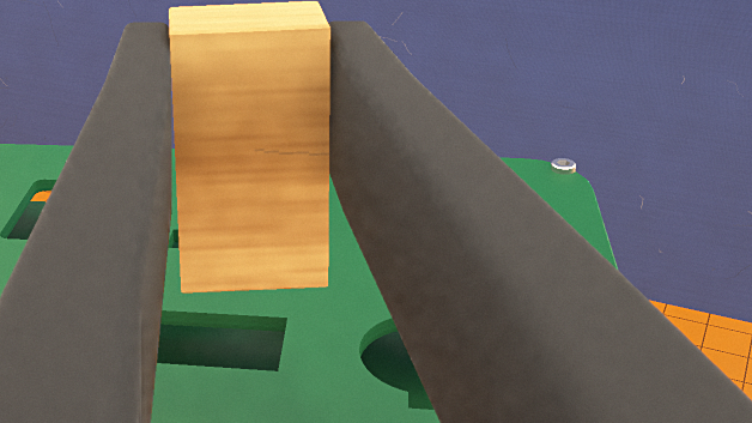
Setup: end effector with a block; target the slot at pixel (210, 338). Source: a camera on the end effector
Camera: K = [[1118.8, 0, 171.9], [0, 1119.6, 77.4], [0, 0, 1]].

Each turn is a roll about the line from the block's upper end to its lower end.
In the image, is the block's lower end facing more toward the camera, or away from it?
Away
